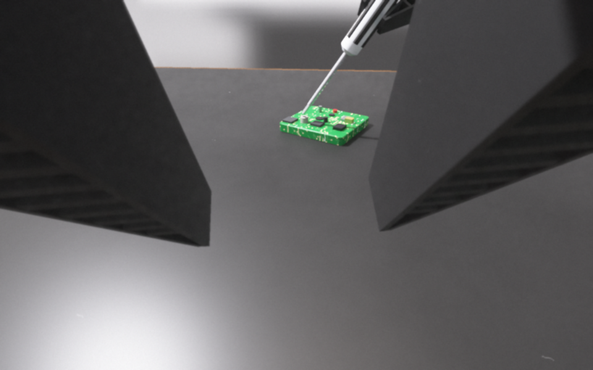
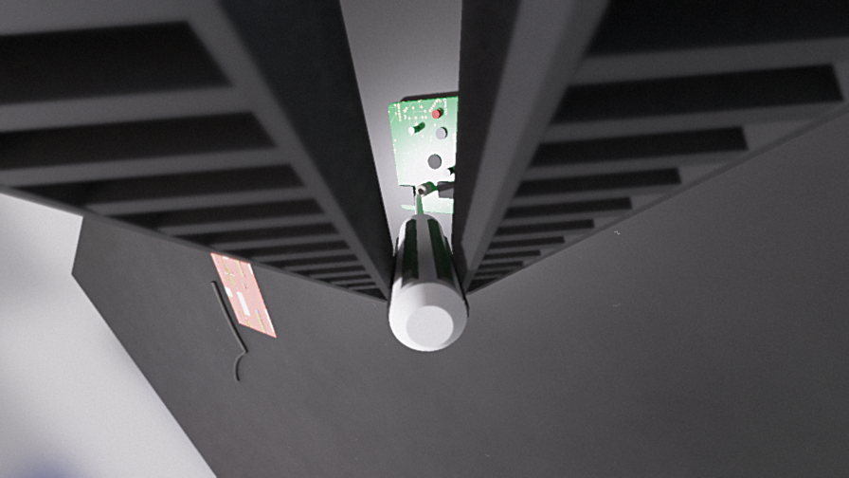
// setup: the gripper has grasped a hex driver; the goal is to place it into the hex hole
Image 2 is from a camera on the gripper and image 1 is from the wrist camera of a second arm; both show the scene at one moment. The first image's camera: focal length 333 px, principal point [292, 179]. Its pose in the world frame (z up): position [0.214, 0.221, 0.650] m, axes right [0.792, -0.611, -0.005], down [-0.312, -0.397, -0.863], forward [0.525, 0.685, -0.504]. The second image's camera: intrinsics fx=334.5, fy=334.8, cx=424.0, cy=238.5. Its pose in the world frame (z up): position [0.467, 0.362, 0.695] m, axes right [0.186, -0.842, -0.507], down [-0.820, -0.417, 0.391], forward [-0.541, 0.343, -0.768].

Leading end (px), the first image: [303, 113]
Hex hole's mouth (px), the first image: [304, 116]
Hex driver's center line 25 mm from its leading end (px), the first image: [319, 91]
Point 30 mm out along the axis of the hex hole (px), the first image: [304, 81]
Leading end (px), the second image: [418, 196]
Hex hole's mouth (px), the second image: [420, 191]
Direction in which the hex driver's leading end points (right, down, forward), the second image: [-0.04, -0.31, 0.95]
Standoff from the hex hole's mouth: 3.3 mm
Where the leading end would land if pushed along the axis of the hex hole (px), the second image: [421, 195]
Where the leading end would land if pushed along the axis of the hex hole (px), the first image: [303, 117]
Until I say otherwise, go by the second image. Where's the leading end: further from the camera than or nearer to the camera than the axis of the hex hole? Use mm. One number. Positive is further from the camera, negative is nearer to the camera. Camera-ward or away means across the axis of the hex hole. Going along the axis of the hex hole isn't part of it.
+0.8
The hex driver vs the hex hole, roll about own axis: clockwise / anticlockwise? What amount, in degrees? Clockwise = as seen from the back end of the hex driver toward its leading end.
Unclear from this view: probably between 15.0° clockwise and 28.0° anticlockwise. I'd look again from closer, or from another side.
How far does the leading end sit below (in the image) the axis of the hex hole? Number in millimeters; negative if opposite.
+1.7
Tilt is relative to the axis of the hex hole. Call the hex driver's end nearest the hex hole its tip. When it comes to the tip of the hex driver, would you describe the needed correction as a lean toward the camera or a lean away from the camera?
Toward
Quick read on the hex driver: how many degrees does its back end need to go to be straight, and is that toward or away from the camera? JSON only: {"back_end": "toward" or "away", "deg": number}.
{"back_end": "away", "deg": 32.2}
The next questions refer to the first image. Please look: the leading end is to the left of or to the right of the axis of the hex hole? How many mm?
1.0 mm left
